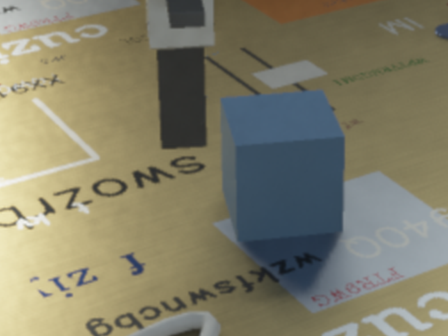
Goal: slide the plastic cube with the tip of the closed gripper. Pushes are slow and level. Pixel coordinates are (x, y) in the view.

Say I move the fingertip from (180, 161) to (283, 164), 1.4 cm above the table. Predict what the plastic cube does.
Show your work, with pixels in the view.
In the view, it goes mostly right.
The center of mass is at (280, 163). Projected to the push's height, it's at (280, 181).
The push's line passes above the center of mass.
Pushing right, above the center of mass, turns it clockwise.
Answer: It slides, and turns clockwise by about 40° (seen from above).
